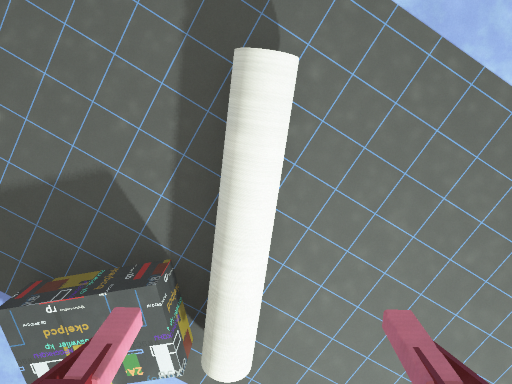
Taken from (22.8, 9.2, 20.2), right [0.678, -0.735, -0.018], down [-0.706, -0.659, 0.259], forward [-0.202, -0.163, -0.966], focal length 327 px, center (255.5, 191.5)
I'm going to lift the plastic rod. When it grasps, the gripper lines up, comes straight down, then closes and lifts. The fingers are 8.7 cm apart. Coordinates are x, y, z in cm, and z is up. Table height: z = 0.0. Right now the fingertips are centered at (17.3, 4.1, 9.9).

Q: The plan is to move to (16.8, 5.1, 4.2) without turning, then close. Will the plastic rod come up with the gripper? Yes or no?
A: No
